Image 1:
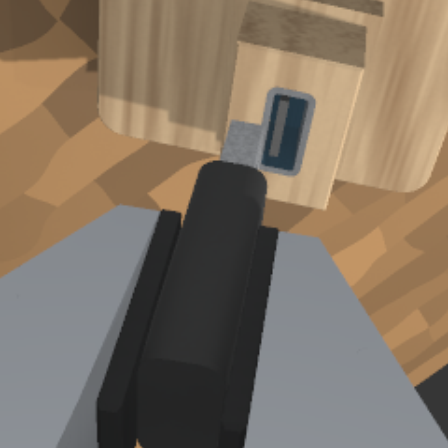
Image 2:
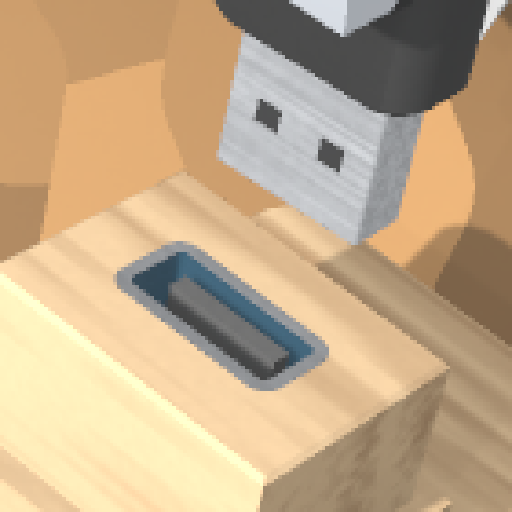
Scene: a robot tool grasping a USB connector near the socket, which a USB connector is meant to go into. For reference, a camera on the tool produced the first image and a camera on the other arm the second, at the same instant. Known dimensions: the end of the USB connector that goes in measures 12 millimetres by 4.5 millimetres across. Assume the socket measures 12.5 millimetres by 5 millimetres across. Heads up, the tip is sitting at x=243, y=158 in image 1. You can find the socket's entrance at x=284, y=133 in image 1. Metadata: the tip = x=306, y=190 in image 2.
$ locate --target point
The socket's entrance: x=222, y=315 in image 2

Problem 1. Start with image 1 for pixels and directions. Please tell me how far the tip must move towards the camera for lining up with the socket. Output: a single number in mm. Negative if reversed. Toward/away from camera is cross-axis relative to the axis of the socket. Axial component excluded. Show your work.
Image 1: tip at x=243, y=158, socket at x=284, y=133
Image 2: tip at x=306, y=190, socket at x=222, y=315
Let g be the gap along the axis, d the offset away from image 1's camera, and s the offset to the right in image 1
s ≈ -4.9 mm
In image 1 it looks 4.2 mm out along the axis: 0.55 g + 0.84 d + 0.03 s = 4.2
In image 2 it looks 3.4 mm across the axis (right is positive): -0.8 d - 0.6 s = 3.4
Solving: g = 8.8 mm, d = -0.6 mm
Answer: -0.6

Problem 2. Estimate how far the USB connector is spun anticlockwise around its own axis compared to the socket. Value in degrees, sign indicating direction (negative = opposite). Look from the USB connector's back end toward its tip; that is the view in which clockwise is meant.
3

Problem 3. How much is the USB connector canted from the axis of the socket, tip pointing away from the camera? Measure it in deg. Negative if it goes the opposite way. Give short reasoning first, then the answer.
If it were straight, the USB connector would be seen about 35° from end-on
It's seen about 37° from end-on
Its back end leans 37 - 35 = 2° further from the camera, so its tip points nearer to the camera
Answer: -2
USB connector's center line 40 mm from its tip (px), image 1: x=184, y=391
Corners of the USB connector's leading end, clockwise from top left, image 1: x=231, y=118, x=265, y=124, x=255, y=194, x=224, y=189
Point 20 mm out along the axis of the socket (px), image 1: x=269, y=219
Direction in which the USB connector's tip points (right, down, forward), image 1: [0.10, -0.70, 0.71]
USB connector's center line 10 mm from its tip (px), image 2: x=334, y=69
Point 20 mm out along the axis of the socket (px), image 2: x=279, y=79
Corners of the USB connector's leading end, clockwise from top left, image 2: x=214, y=159, x=260, y=133, x=398, y=221, x=354, y=249
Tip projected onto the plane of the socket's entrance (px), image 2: x=280, y=290
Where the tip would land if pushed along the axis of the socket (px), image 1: x=252, y=123

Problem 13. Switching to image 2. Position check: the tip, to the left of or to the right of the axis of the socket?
Right

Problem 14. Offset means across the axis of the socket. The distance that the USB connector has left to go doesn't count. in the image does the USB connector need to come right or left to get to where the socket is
left
